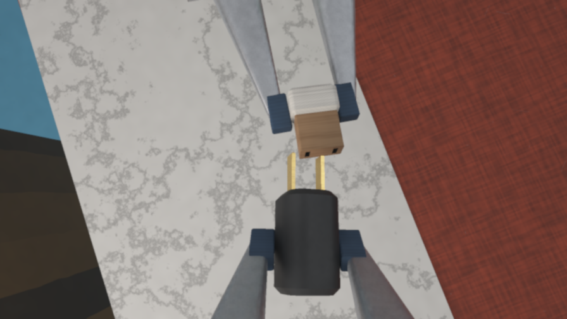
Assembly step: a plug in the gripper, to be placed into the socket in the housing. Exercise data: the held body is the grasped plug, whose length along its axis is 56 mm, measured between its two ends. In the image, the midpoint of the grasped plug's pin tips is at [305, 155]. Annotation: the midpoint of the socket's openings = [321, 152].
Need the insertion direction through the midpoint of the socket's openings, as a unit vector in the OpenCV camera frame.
[-0.14, -0.95, 0.30]
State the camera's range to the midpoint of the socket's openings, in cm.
17.9 cm
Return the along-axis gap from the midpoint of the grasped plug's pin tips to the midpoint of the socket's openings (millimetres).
4
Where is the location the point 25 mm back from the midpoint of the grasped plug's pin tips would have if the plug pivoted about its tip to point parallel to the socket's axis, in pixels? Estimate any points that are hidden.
[315, 213]
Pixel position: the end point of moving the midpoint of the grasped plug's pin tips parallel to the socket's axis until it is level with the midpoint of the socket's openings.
[304, 146]
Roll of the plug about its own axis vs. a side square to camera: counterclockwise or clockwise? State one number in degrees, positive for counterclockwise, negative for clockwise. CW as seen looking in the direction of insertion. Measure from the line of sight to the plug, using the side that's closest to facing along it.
-20
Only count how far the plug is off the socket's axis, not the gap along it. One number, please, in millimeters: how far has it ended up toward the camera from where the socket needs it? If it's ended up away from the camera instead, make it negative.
+13 mm
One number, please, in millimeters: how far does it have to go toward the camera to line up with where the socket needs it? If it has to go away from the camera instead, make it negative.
-13 mm
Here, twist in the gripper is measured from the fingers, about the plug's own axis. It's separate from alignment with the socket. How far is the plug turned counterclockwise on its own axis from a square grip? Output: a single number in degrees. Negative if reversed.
-16
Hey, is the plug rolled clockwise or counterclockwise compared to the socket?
clockwise
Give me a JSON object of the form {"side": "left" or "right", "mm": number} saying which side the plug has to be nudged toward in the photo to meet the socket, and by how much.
{"side": "right", "mm": 7}
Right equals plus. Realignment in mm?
7 mm
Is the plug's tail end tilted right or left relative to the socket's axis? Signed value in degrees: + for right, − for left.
-8
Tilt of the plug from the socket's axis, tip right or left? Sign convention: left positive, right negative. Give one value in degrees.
-8
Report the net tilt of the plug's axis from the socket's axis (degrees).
8
